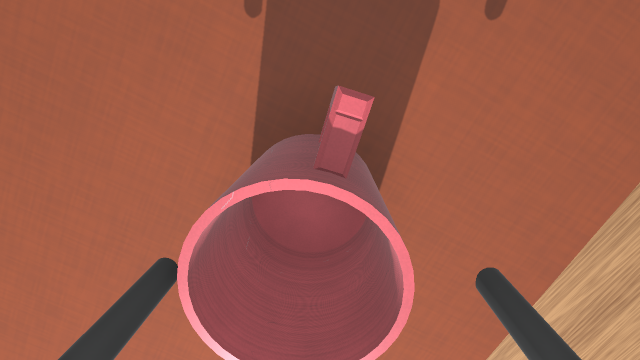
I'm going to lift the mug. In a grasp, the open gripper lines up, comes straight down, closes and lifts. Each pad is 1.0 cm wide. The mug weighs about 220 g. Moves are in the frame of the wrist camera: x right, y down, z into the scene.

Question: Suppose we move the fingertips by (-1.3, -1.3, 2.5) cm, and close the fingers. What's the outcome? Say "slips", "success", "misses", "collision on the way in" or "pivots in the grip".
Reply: success
